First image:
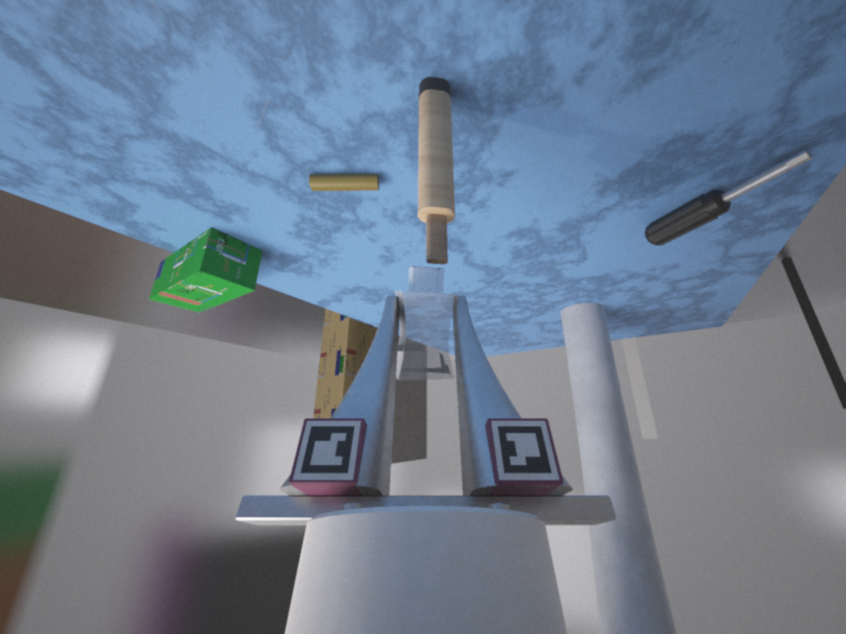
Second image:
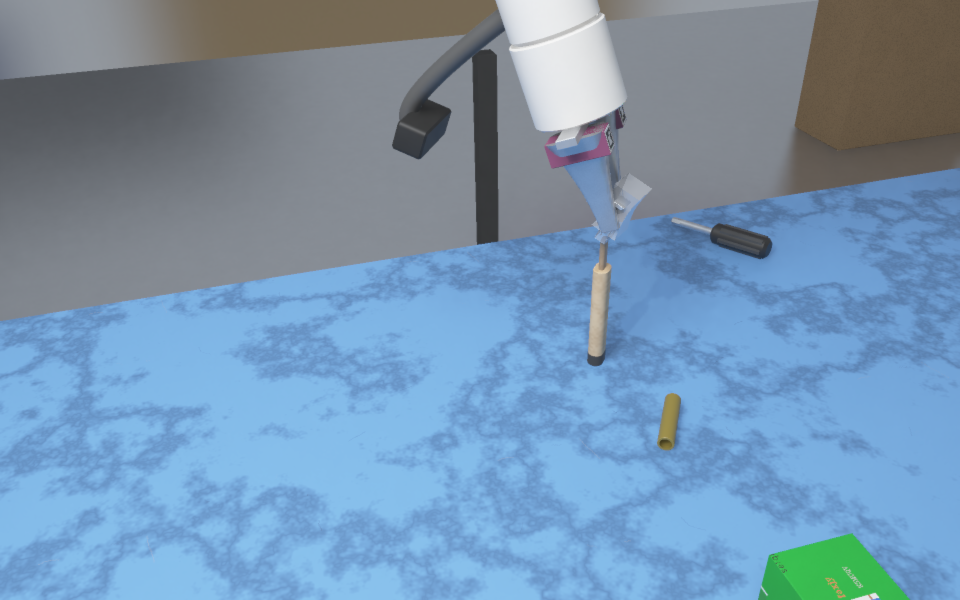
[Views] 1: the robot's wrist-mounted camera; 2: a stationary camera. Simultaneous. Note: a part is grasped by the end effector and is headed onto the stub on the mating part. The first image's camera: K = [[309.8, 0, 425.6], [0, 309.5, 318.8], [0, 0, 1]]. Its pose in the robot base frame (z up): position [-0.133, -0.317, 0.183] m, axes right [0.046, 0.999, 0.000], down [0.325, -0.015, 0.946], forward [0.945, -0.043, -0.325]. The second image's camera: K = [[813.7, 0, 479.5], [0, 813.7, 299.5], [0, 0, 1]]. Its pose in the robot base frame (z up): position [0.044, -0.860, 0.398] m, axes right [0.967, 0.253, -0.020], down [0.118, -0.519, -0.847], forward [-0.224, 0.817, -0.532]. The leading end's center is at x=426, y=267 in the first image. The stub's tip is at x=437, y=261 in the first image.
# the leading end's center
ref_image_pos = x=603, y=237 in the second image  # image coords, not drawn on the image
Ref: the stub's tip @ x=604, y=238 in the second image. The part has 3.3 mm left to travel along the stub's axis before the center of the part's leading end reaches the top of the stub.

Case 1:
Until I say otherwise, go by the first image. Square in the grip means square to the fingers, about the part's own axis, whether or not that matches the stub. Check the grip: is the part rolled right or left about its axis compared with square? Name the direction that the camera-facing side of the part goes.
right
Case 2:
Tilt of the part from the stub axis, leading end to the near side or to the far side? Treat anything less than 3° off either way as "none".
near side
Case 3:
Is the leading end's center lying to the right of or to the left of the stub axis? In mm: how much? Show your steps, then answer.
Leading end at x=426, y=267, stub at x=437, y=261
Gap along the axis ≈ 3.3 mm
Pushed straight on, it lands at x=426, y=261
Its miss has a component of 10.5 px left
Scale that way ≈ 2.2 px/mm
Offset = 10.5 / 2.2 = 4.8 mm
Answer: 4.8 mm left
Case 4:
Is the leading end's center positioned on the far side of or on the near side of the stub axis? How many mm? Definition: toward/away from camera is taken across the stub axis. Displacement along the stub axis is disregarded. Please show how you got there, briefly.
The first image: leading end at x=426, y=267, stub at x=437, y=261
The second image: leading end at x=603, y=237, stub at x=604, y=238
Let g be the gap along the axis, d the offset away from the first image's camera, and s the offset to the right in the first image
s ≈ -4.8 mm
In the first image it looks 2.5 mm out along the axis: 0.87 g + 0.49 d + 0.01 s = 2.5
In the second image it looks -1.1 mm across the axis (right is positive): 0.99 d + 0.12 s = -1.1
Solving: g = 3.2 mm, d = -0.5 mm
Answer: 0.5 mm to the near side
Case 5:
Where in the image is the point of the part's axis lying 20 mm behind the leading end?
x=424, y=312
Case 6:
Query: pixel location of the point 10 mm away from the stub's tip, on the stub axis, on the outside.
x=437, y=281
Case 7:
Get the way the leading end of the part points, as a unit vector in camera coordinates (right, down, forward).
[0.05, -1.00, -0.08]
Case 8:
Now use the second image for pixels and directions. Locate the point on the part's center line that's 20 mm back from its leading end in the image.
x=615, y=217
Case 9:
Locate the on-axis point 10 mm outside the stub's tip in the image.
x=605, y=226
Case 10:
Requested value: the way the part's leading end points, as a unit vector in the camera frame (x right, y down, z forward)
[-0.35, 0.69, 0.63]
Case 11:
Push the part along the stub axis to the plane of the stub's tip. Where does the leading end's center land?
x=602, y=241
